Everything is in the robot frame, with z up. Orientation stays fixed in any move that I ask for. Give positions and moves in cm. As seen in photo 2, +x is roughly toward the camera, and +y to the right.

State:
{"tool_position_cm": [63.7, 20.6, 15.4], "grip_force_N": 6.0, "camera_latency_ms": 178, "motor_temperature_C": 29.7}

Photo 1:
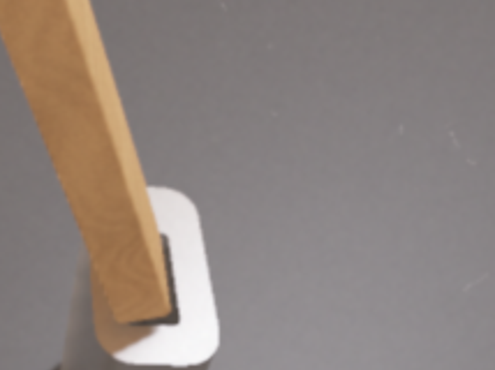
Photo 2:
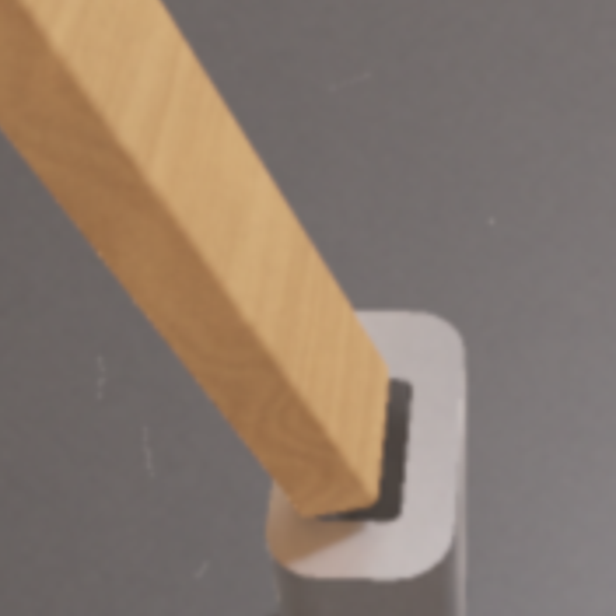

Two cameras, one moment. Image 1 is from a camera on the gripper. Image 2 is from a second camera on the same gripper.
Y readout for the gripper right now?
20.6 cm
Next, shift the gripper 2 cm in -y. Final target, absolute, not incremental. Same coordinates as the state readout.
[63.7, 18.6, 15.4]
